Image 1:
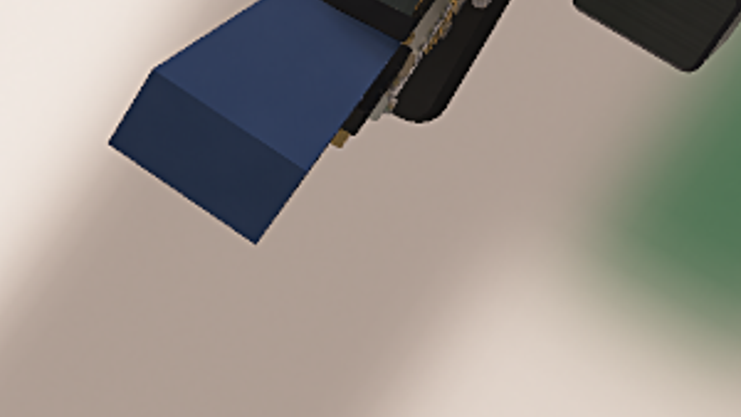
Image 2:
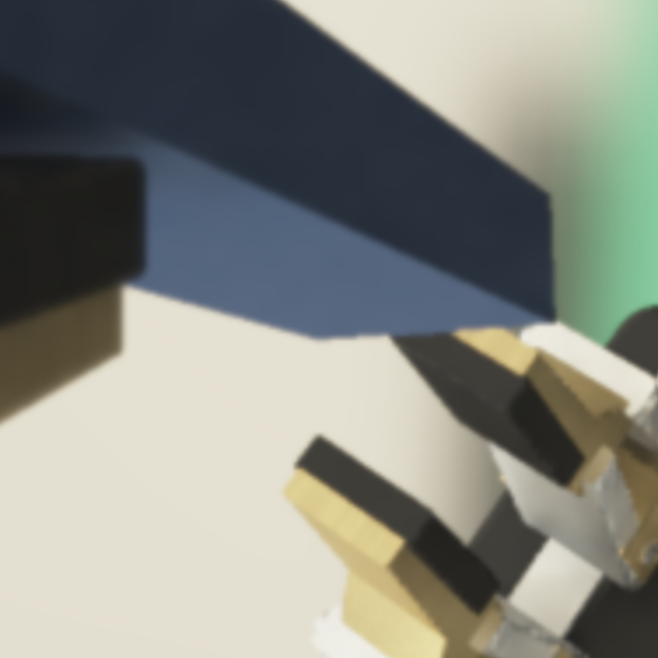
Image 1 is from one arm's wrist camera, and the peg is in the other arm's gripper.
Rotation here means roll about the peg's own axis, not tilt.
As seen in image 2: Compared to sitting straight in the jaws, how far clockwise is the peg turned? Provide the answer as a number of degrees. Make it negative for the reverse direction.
-6
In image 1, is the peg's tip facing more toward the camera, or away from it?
toward
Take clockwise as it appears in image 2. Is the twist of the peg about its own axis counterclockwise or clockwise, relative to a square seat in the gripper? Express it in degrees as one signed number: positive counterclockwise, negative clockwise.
6
